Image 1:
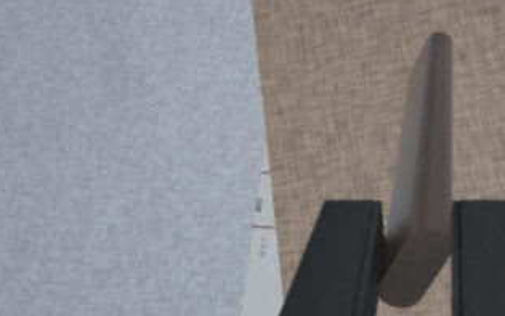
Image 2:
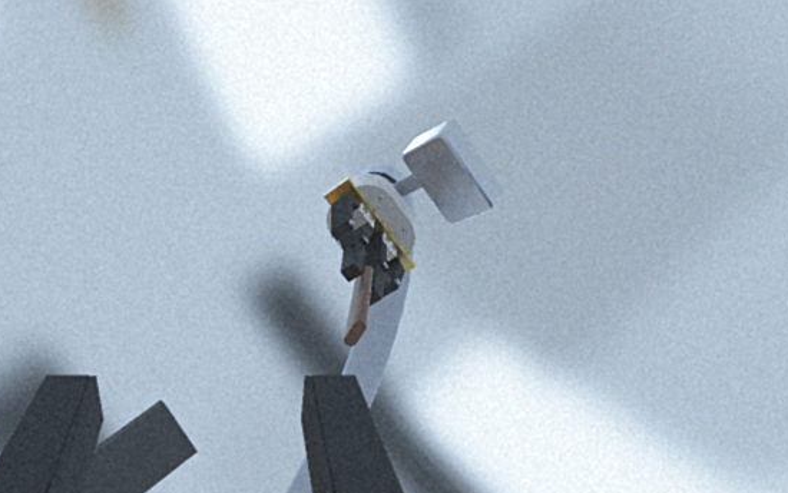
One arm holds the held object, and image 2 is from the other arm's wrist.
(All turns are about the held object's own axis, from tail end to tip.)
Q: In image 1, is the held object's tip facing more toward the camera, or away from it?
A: Away
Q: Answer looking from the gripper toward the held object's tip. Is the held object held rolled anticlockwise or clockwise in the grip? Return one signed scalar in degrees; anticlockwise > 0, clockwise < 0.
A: -26.2
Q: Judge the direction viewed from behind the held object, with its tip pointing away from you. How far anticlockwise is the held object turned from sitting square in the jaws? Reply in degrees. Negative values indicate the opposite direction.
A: -26.2
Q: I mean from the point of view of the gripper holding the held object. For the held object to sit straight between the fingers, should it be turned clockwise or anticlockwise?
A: Anticlockwise
